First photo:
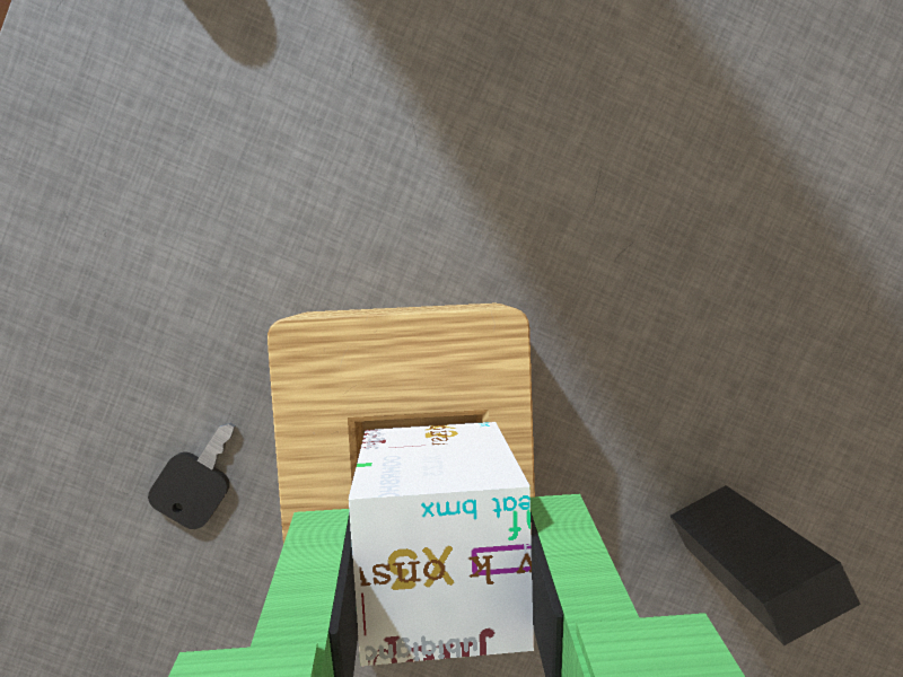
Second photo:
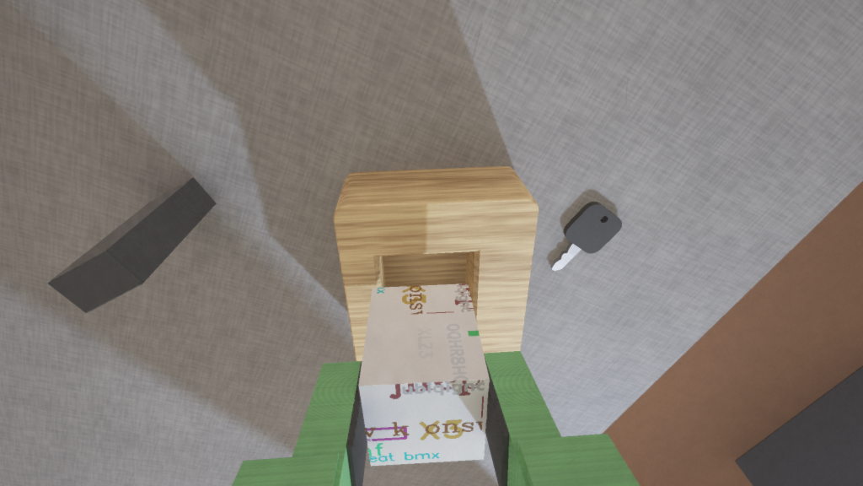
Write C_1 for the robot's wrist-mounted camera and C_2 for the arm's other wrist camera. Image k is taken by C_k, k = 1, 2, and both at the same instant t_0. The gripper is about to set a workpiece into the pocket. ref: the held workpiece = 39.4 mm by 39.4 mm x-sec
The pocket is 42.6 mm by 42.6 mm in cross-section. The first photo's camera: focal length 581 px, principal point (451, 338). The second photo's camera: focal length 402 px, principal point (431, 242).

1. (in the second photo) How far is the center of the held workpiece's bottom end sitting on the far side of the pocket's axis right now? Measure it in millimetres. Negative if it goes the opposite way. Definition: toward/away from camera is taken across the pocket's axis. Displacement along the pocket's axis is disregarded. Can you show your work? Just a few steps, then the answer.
The second photo: leading end at (421, 323), pocket at (428, 295)
The first photo: leading end at (434, 488), pocket at (422, 481)
Let g be the gap along the axis, d the offset away from the second photo's camera, and s the offset to the right in the second photo
s ≈ -3.9 mm
In the second photo it looks 11.7 mm out along the axis: 0.62 g + 0.79 d + 0.01 s = 11.7
In the first photo it looks 1.9 mm out along the axis: 0.34 g - 0.94 d + 0.07 s = 1.9
Solving: g = 15.0 mm, d = 3.1 mm
=> 3.1

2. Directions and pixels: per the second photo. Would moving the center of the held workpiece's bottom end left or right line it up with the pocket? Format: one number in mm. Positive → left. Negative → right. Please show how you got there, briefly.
Leading end at (421, 323), pocket at (428, 295)
Gap along the axis ≈ 15.1 mm
Pushed straight in, it lands at (420, 300)
Its miss has a component of 8.4 px left
Scale that way ≈ 2.15 px/mm
Offset = 8.4 / 2.15 = 3.9 mm
=> -3.9

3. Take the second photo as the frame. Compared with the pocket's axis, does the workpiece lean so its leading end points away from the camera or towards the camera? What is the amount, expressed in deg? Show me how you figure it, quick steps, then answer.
If it were straight, the workpiece would be seen about 42° from end-on
It's seen about 40° from end-on
Its tail end leans 42 - 40 = 2° towards the camera, so its leading end points away from the camera
=> 2° away
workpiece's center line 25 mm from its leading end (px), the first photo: (438, 524)
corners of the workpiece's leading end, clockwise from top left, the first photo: (365, 430), (495, 422), (499, 543), (373, 552)
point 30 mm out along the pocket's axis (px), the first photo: (422, 518)
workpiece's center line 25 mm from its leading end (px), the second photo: (423, 365)
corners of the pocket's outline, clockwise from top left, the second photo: (378, 258), (475, 253), (472, 326), (385, 332)
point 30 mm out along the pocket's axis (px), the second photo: (432, 341)
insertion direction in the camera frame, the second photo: [-0.07, -0.51, 0.86]
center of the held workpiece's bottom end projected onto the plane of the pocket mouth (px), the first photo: (432, 471)

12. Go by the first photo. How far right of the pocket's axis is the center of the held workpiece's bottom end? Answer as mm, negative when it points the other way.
3.7

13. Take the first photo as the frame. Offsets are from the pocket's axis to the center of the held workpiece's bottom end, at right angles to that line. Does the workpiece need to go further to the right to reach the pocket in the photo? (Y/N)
N
